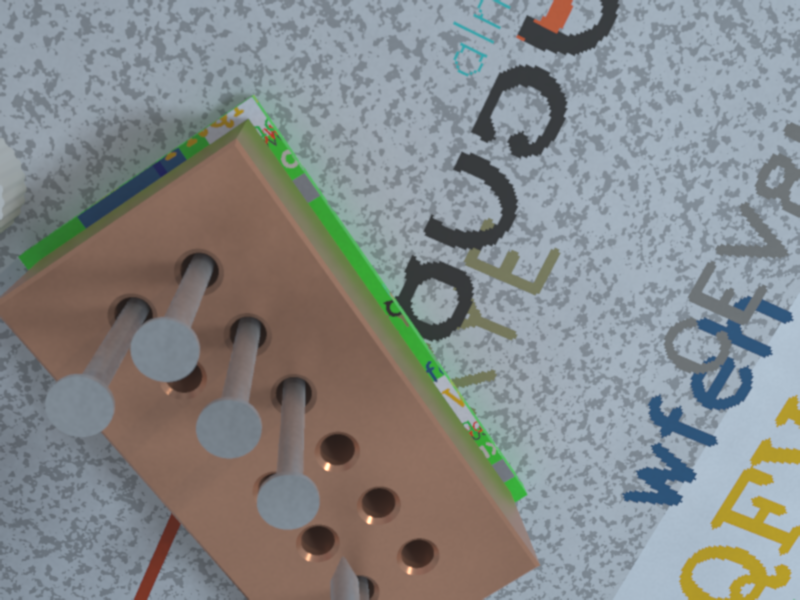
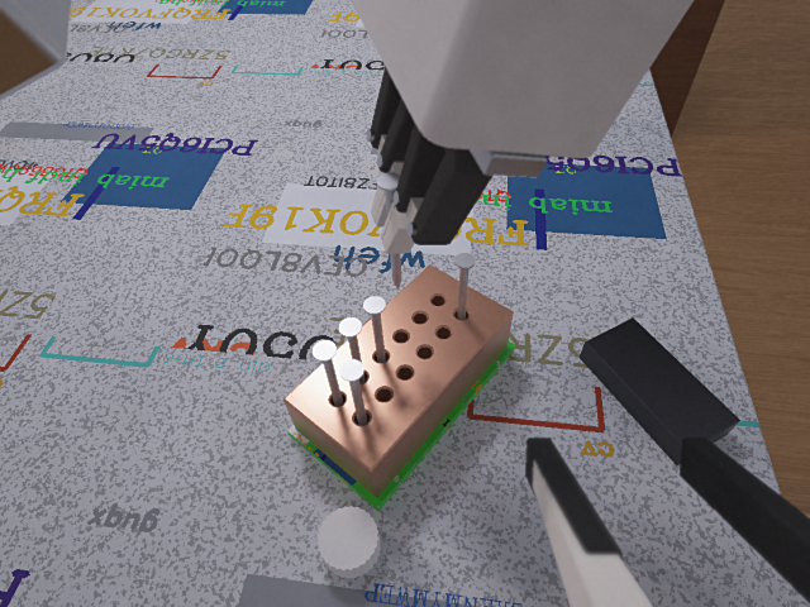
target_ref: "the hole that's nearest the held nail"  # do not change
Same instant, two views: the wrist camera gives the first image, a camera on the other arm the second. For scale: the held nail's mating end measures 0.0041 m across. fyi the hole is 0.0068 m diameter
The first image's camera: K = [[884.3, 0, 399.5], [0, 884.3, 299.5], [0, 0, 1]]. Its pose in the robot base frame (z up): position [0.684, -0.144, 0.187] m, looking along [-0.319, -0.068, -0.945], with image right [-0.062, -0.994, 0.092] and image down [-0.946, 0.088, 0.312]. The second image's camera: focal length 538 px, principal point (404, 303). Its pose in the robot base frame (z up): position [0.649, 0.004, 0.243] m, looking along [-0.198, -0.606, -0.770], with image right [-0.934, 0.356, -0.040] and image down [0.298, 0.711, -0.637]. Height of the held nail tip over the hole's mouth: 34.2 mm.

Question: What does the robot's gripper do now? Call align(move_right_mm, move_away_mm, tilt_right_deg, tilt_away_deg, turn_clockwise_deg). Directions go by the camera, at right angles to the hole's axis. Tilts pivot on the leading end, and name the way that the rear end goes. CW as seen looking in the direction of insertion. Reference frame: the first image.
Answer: align(0.0, -0.1, 0, 0, 0)
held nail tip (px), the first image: (343, 558)
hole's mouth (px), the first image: (337, 452)
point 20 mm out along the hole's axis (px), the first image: (340, 508)
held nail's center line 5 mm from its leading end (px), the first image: (344, 577)
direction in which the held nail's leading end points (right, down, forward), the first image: [-0.09, -0.31, 0.95]
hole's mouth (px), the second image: (401, 336)
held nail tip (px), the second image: (397, 289)
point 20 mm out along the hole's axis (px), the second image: (399, 309)
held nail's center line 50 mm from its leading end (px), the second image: (390, 196)
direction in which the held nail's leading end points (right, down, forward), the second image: [0.04, 0.64, 0.77]
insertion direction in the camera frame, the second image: [0.04, 0.64, 0.77]
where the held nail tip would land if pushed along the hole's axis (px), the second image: (401, 336)
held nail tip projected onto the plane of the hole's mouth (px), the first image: (337, 452)
